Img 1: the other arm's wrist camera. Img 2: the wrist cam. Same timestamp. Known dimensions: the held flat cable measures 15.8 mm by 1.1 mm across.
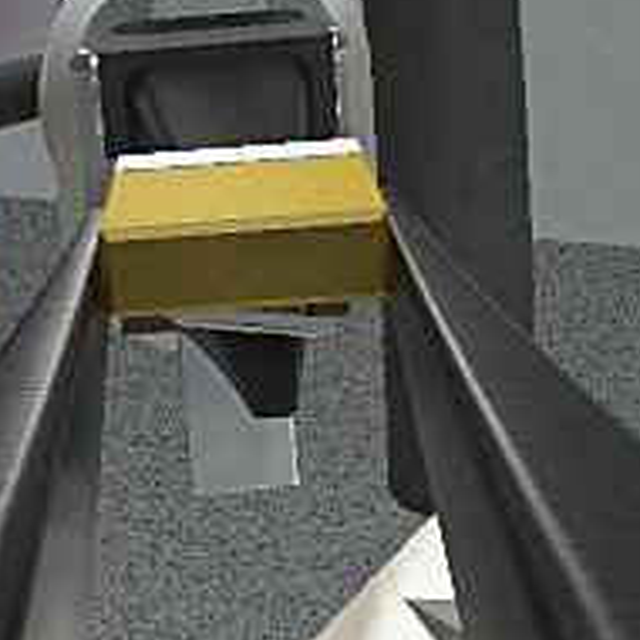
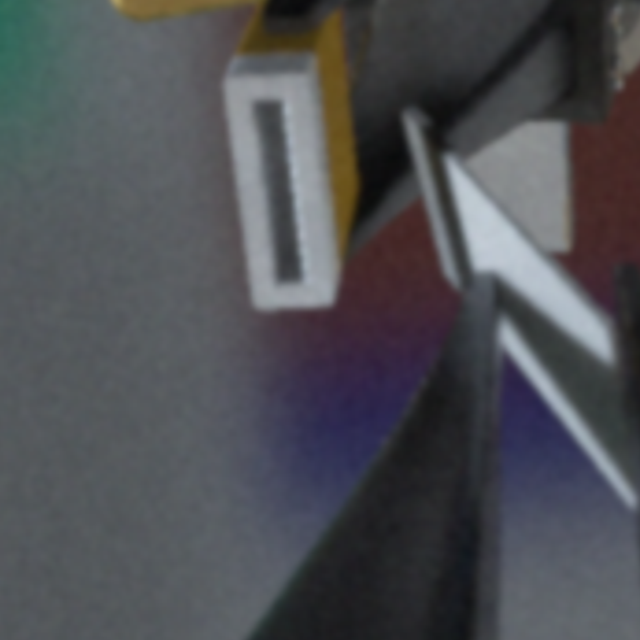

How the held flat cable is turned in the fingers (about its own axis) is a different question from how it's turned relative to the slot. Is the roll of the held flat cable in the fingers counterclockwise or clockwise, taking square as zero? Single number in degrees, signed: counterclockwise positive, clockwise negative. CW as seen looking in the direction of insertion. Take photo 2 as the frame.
9
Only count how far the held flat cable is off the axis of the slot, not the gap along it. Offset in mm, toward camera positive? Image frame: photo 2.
4 mm
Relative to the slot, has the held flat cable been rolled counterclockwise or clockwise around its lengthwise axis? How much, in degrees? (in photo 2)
9 deg counterclockwise
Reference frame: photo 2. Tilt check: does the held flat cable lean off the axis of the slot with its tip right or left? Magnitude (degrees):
20 deg left
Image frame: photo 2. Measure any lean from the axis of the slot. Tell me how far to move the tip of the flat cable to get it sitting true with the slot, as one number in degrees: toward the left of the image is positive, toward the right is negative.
-20°
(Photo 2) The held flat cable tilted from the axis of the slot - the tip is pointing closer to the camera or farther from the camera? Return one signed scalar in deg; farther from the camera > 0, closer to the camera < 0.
7
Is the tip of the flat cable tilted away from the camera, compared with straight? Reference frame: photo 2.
Yes
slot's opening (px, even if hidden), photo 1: [240, 185]
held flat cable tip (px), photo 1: [250, 317]
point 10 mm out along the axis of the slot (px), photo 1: [238, 159]
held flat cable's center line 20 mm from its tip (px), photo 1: [249, 323]
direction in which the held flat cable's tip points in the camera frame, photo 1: [-0.01, -0.20, -0.98]
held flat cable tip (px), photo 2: [430, 191]
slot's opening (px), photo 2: [280, 195]
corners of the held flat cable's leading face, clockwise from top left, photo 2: [402, 110], [414, 106], [456, 268], [445, 272]
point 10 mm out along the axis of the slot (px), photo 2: [263, 249]
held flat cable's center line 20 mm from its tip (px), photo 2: [517, 294]
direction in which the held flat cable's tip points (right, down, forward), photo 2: [-0.37, -0.36, 0.86]
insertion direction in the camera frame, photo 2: [0.00, -0.41, 0.91]
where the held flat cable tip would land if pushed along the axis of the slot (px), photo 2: [430, 187]
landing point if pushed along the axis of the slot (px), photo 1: [250, 320]
